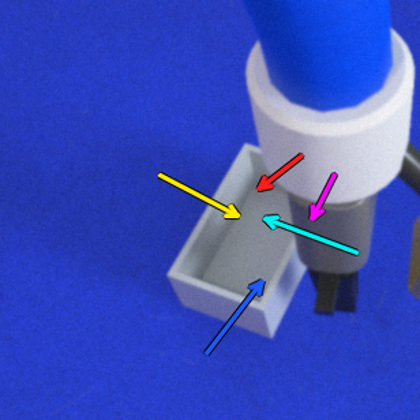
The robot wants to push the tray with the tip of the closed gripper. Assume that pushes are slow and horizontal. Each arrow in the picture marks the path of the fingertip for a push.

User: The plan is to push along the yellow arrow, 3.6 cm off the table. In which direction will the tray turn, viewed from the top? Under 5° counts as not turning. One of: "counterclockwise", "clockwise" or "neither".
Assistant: neither
